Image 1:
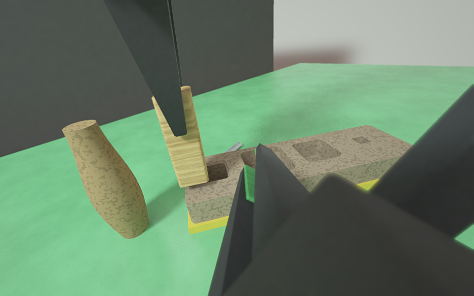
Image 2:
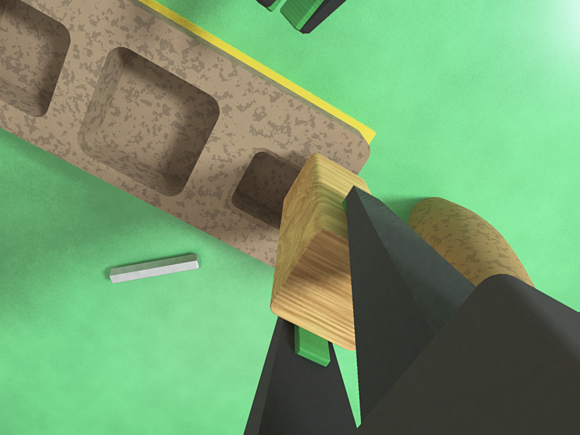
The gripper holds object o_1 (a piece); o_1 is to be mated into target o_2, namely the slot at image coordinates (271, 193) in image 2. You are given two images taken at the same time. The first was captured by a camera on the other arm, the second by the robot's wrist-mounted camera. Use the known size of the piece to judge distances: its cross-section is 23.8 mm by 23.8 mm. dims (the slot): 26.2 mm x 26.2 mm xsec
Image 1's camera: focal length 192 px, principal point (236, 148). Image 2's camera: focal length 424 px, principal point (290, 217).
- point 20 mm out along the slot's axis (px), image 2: (267, 211)
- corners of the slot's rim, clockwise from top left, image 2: (257, 149), (316, 181), (283, 234), (227, 204)
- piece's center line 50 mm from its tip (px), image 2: (332, 250)
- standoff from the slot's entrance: 8.0 mm
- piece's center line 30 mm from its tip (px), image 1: (186, 146)
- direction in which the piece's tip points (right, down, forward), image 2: [0.03, -0.36, 0.93]
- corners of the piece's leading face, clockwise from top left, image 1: (180, 171), (206, 165), (209, 181), (179, 188)
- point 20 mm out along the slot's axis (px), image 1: (209, 153)
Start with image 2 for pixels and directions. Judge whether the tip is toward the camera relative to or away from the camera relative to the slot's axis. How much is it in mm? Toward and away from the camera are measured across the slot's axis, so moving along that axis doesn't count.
toward, 4.0 mm
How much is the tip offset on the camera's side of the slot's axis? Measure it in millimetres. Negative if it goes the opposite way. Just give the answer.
4.0
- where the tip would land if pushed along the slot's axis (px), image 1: (195, 183)
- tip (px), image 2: (324, 192)
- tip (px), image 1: (194, 176)
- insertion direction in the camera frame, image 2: [0.03, -0.36, 0.93]
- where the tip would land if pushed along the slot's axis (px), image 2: (323, 186)
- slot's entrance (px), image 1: (212, 171)
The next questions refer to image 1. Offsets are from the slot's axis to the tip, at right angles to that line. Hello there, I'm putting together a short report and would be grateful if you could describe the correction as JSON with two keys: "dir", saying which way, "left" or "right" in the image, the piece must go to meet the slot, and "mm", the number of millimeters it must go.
{"dir": "right", "mm": 17.1}
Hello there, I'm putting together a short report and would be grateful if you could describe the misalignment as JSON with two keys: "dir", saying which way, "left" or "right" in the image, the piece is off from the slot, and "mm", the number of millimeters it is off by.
{"dir": "left", "mm": 17.1}
